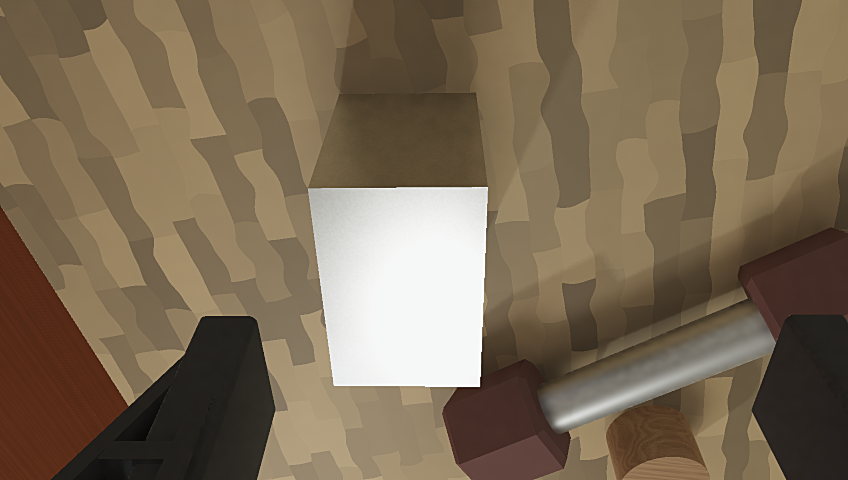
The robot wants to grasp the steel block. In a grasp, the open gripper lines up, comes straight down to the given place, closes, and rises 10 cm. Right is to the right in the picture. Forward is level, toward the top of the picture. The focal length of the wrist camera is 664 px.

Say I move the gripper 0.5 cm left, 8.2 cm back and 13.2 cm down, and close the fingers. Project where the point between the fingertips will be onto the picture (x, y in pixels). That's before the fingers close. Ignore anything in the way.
(452, 270)

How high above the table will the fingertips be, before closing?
3.8 cm

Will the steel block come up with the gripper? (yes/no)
no

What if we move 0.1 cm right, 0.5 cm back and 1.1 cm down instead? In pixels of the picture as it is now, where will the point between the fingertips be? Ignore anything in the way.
(509, 336)
